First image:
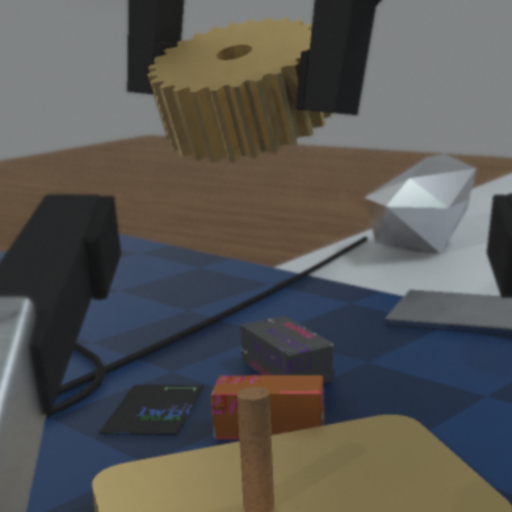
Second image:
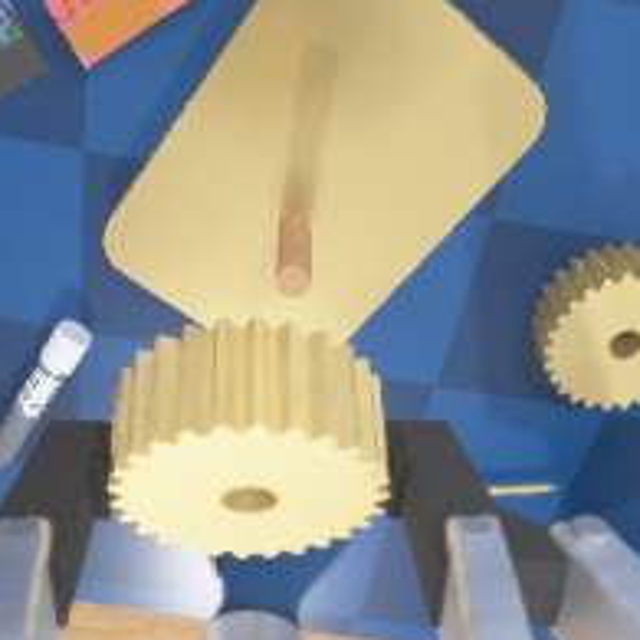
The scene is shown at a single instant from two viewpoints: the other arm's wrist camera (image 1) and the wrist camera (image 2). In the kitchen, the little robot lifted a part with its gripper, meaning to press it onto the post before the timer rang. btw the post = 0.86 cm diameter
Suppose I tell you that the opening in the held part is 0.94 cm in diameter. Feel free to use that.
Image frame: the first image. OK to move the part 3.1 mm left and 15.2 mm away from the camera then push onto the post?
No. That move goes the wrong way. Tilt the part's tail end 10° right and 19° away from the camera, pivoting on its leading end. Shift the part 3.1 mm left and 15.2 mm toward the camera. Then slide it straight on.
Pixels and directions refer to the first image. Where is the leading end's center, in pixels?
(250, 119)
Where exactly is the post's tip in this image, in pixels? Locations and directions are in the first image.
(253, 393)
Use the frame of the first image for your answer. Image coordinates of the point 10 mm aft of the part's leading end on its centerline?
(242, 85)
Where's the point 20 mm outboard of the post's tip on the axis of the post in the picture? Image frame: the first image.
(249, 322)
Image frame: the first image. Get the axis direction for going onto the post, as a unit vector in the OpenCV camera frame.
[0.03, 0.97, 0.25]
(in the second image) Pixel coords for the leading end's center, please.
(248, 401)
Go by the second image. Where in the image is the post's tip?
(293, 281)
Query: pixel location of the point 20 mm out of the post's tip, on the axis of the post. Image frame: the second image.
(292, 323)
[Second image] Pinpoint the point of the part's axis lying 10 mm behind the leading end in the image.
(248, 451)
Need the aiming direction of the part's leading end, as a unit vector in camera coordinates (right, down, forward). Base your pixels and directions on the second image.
[-0.01, -0.87, 0.49]
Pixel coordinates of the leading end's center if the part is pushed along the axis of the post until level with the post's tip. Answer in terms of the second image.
(265, 227)
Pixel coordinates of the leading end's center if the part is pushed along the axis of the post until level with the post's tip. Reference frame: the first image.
(263, 371)
